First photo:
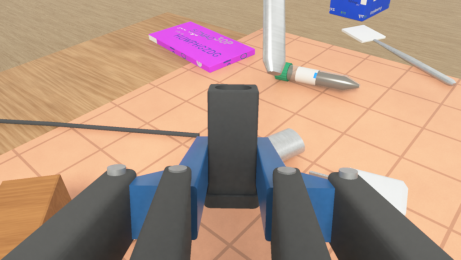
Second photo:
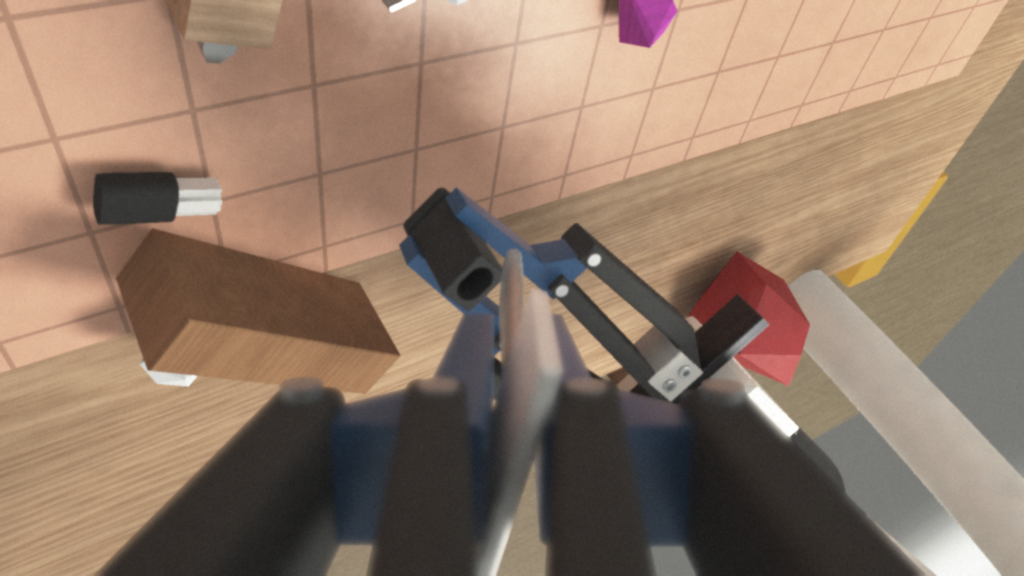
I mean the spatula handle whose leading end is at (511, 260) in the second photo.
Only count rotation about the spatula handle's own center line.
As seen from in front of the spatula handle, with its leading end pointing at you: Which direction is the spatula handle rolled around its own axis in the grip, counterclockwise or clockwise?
counterclockwise
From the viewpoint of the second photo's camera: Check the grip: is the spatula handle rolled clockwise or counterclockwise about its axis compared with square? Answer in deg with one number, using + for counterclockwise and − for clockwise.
-17
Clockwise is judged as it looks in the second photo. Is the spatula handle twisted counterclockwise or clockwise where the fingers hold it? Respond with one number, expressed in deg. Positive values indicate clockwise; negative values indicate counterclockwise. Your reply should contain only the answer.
17
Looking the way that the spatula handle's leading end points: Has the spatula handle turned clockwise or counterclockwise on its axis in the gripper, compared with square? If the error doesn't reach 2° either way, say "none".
clockwise
